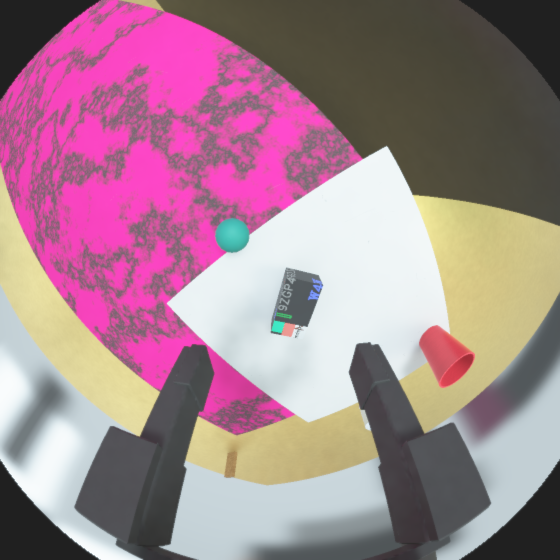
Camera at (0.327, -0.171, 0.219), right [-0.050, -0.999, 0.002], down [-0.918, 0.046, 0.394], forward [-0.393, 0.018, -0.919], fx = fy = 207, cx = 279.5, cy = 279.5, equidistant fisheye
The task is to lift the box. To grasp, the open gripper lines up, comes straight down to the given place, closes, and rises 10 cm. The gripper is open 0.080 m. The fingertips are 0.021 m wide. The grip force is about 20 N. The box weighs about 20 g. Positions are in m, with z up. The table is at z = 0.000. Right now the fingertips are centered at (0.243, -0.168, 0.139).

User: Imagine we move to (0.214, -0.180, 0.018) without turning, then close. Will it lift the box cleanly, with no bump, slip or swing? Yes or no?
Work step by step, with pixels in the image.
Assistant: Open fingertips: (256, 302) and (327, 300)
Their height above the table: 0.018 m
Way in: clear.
The fingers overlap it by 0.010 m from their tips.
Width at the pads: 0.044 m
Once gripped, the pads press on it about 5° from head-on.
Weight: about 20 g
Center of mass: (294, 304), 0.006 m horizontally from the middle of where it's gripped
The pads can hold that.
Answer: Yes

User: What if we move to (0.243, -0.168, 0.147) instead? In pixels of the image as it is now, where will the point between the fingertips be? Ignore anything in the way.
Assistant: (281, 374)

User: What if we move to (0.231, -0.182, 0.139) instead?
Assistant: (306, 375)

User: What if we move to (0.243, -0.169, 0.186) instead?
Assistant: (283, 442)

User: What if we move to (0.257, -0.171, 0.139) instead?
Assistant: (286, 343)

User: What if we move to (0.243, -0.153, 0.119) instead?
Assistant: (256, 341)

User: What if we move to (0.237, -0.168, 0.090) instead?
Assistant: (281, 321)

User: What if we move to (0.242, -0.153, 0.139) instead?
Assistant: (254, 364)

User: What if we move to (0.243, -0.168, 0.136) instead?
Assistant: (281, 358)
